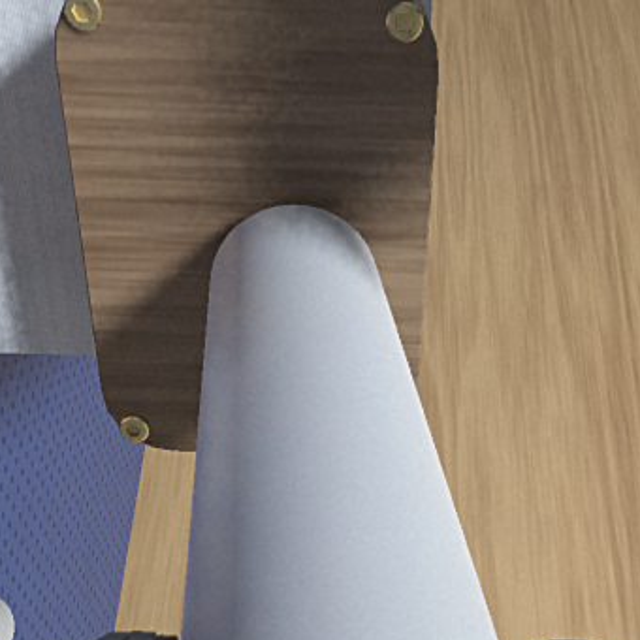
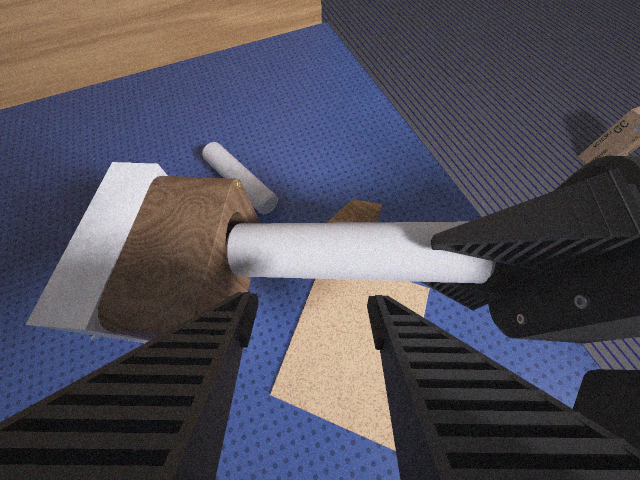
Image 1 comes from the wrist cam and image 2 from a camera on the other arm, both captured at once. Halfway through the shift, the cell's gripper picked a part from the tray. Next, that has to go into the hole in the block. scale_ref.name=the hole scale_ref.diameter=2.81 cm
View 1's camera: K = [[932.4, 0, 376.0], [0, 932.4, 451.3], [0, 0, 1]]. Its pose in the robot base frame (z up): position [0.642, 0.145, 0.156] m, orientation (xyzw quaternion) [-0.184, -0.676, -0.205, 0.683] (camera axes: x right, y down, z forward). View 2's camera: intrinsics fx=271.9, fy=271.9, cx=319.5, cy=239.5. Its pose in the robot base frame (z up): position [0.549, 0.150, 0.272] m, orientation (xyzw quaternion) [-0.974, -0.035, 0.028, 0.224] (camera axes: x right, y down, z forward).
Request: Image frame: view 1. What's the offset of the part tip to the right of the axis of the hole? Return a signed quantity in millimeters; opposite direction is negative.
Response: -1

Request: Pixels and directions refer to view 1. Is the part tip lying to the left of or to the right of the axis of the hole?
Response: left

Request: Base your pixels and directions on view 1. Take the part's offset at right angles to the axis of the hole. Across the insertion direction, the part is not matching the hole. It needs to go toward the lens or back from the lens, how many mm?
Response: Back from the lens, 6 mm.

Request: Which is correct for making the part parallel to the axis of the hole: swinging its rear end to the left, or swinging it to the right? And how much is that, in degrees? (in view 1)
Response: left, 7°

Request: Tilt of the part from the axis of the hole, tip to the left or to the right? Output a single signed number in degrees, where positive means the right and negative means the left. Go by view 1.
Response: -7
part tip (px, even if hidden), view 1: [294, 282]
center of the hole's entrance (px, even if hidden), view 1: [297, 314]
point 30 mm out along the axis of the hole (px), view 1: [282, 398]
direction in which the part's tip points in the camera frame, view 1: [-0.12, -0.53, 0.84]
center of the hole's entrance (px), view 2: [236, 238]
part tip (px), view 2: [237, 249]
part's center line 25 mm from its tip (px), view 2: [283, 250]
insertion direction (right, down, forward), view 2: [-1.00, -0.06, 0.07]
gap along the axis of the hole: 2 mm
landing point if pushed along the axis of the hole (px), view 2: [234, 249]
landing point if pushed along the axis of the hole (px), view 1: [295, 278]

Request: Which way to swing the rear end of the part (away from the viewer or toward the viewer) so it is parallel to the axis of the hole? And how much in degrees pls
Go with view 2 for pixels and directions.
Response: away, 6°

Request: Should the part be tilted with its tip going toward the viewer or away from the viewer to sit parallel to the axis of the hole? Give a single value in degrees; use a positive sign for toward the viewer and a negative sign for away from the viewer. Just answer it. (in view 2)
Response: 6
